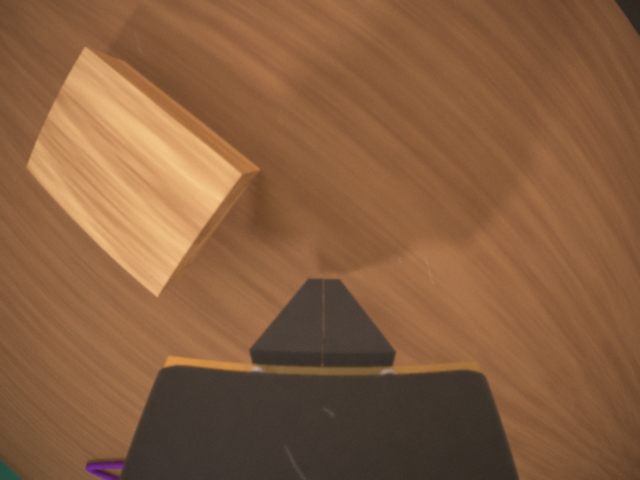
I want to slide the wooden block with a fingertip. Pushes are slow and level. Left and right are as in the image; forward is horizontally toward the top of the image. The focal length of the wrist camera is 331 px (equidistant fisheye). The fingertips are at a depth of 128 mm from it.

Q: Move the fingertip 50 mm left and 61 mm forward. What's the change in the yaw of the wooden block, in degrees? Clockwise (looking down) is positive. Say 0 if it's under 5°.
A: -26

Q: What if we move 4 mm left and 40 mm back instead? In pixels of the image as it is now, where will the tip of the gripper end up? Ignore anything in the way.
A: (314, 375)

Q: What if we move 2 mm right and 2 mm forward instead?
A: (327, 290)

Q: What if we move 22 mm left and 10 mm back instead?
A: (269, 314)
